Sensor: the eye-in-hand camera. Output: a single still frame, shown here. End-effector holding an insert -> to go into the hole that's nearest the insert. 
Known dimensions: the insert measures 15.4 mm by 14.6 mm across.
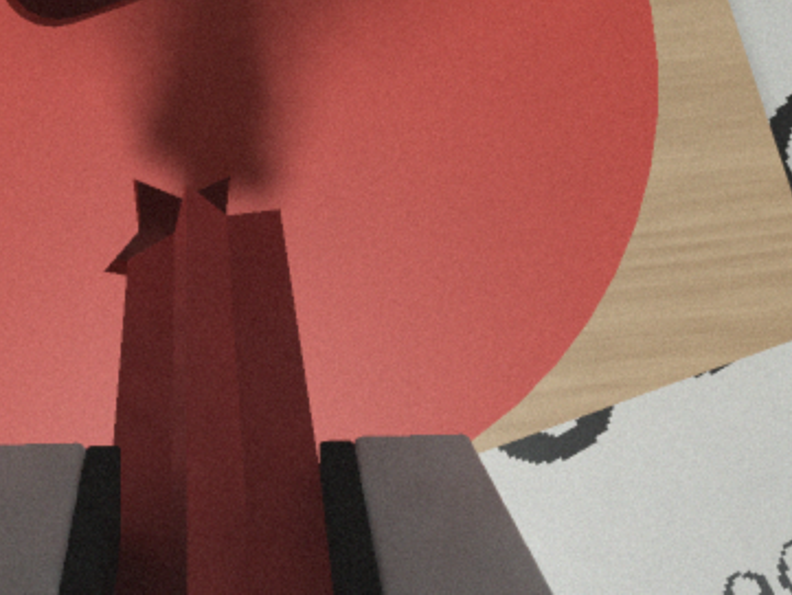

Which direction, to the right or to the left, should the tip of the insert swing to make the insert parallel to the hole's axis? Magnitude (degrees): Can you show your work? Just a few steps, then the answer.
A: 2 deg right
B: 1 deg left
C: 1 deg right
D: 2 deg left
Tip at [212, 257]
30 mm back along its center line: [221, 479]
If it were straight, that would be at [209, 424]
The difference has a component of 14.0 px to the right
At about 13.75 px/mm, that's 14.0 / 13.75 = 1.0 mm
Its tail end leans asin(1.0 / 30) = 2° that way, so its tip points to the left
=> A
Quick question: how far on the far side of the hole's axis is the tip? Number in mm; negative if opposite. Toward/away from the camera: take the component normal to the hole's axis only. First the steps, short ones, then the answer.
Tip at [212, 257], hole at [182, 243]
Gap along the axis ≈ 9.3 mm
Pushed straight in, it lands at [212, 220]
Its miss has a component of 24.0 px nearer to the camera
Scale that way ≈ 9.63 px/mm
Offset = 24.0 / 9.63 = 2.5 mm
=> -2.5
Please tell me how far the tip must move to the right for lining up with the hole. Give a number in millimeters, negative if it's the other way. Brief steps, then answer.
Tip at [212, 257], hole at [182, 243]
Gap along the axis ≈ 9.3 mm
Pushed straight in, it lands at [212, 220]
Its miss has a component of 29.4 px to the right
Scale that way ≈ 9.64 px/mm
Offset = 29.4 / 9.64 = 3.0 mm
=> -3.0
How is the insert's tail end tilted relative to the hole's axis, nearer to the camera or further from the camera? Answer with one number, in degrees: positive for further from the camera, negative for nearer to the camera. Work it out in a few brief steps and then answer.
Tip at [212, 257]
30 mm back along its center line: [221, 479]
If it were straight, that would be at [209, 424]
The difference has a component of 56.8 px further from the camera
At about 13.74 px/mm, that's 56.8 / 13.74 = 4.1 mm
Its tail end leans asin(4.1 / 30) = 8° that way, so its tip points nearer to the camera
=> +8
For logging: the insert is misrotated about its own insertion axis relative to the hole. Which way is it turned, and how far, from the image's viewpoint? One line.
clockwise 19 degrees
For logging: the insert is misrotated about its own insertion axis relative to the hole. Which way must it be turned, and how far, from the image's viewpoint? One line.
counterclockwise 19 degrees
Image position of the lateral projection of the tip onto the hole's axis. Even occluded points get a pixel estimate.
[179, 281]
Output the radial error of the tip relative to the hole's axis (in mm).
3.9 mm
